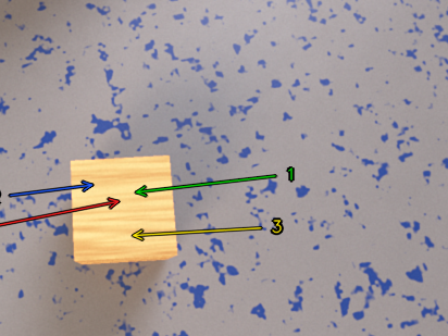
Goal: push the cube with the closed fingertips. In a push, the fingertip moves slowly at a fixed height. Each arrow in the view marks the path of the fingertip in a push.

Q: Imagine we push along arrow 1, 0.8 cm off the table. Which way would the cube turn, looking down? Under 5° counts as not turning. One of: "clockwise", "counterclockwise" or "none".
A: counterclockwise
